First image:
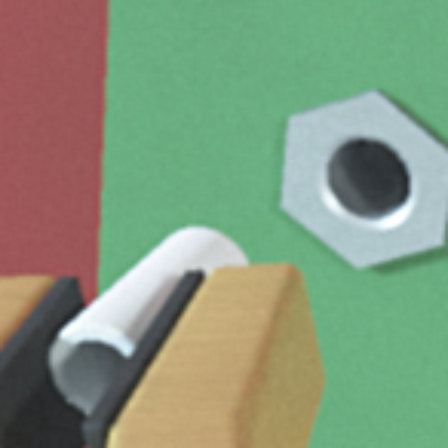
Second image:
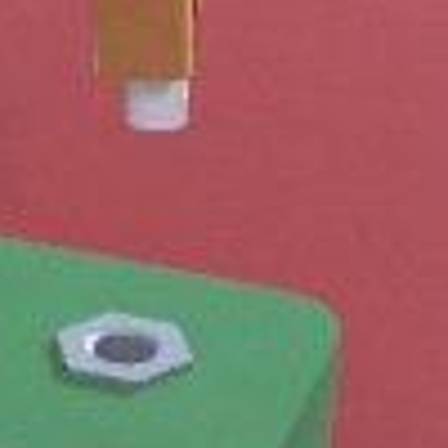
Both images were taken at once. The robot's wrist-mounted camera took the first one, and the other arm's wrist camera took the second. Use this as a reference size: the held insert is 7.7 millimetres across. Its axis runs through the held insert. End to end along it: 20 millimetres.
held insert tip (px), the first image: (205, 271)
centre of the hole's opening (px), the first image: (366, 182)
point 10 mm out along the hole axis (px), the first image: (334, 216)
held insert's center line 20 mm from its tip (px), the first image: (101, 370)
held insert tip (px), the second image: (155, 119)
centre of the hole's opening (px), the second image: (123, 345)
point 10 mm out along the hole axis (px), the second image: (127, 276)
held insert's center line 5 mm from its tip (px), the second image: (157, 82)
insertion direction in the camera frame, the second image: [-0.04, 0.94, 0.33]
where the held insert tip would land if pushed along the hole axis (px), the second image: (145, 333)
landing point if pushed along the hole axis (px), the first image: (324, 158)
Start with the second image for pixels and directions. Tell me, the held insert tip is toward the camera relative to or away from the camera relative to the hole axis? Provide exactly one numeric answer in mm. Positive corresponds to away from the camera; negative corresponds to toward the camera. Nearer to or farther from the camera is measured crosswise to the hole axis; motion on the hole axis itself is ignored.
3.7
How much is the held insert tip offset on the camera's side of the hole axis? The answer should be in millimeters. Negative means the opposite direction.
-3.7
